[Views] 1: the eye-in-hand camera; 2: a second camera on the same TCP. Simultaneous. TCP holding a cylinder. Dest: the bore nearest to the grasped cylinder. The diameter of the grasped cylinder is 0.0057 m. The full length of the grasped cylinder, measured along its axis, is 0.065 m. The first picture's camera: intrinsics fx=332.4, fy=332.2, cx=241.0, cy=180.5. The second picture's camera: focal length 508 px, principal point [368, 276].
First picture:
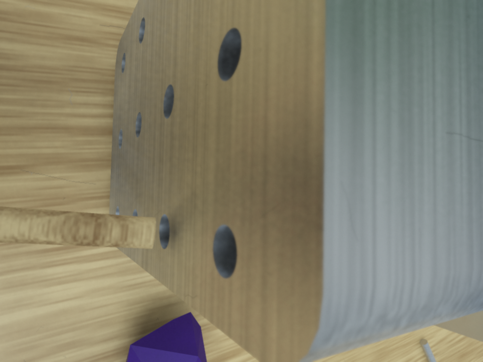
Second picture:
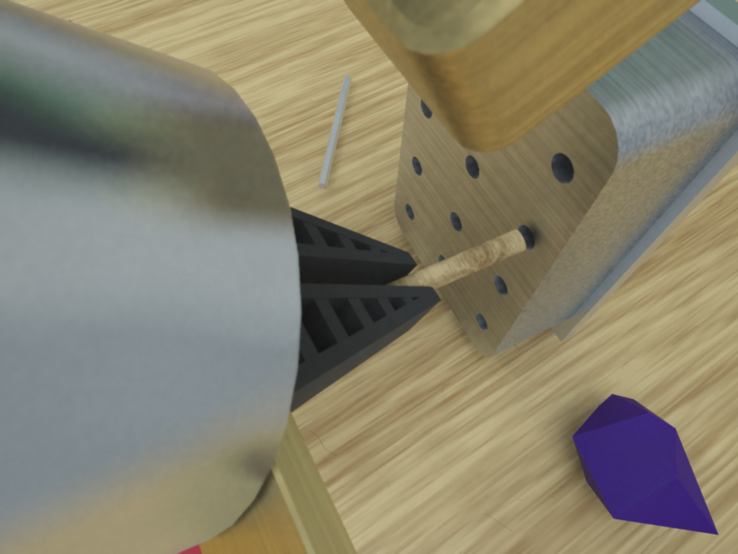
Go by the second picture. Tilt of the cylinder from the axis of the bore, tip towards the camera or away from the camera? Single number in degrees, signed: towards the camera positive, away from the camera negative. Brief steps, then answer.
If it were straight, the cylinder would be seen about 59° from end-on
It's seen about 70° from end-on
Its rear end leans 70 - 59 = 11° away from the camera, so its tip points towards the camera
So: 11
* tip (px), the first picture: [153, 233]
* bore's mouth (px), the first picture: [164, 231]
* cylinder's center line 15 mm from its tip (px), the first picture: [61, 227]
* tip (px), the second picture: [519, 240]
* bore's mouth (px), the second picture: [526, 237]
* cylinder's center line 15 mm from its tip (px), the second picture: [463, 264]
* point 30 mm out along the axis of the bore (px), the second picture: [418, 283]
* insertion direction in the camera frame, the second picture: [0.90, -0.37, 0.24]
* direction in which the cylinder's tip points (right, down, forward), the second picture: [0.92, -0.39, 0.06]
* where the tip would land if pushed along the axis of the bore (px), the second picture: [526, 237]
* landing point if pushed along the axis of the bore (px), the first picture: [164, 232]

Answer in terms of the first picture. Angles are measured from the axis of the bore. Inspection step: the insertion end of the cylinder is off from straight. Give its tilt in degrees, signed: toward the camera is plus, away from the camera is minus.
9°
